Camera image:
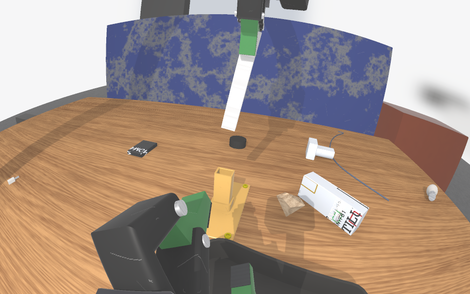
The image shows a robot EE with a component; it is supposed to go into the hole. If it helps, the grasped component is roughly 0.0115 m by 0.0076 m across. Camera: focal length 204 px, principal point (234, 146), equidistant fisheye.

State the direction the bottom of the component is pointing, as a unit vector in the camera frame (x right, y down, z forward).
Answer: [-0.24, 0.87, 0.43]
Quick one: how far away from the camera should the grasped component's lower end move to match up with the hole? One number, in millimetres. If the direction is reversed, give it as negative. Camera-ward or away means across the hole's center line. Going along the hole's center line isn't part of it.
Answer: 1.1
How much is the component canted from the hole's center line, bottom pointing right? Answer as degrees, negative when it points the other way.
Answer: -9
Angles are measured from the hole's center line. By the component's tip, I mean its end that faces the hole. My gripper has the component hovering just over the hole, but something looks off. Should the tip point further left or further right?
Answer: Further right.
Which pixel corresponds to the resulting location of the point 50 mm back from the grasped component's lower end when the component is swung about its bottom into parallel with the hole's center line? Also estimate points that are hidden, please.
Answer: (234, 67)
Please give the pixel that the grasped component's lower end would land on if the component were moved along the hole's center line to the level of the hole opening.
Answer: (224, 172)
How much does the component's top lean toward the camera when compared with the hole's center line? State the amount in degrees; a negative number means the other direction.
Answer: 2
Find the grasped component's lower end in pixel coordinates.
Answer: (228, 127)
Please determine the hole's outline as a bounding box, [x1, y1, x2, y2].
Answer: [216, 167, 232, 175]
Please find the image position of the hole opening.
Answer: (224, 171)
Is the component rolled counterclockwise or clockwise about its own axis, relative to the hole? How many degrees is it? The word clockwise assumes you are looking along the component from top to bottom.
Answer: Hard to tell from this view: probably between 19 degrees clockwise and 16 degrees counterclockwise. I'd look again from closer, or from another side.
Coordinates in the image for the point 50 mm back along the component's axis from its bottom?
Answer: (243, 69)
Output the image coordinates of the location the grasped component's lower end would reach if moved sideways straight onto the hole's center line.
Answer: (228, 127)
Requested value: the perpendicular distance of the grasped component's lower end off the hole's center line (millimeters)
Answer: 1.1 mm
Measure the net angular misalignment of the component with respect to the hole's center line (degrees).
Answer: 9 degrees
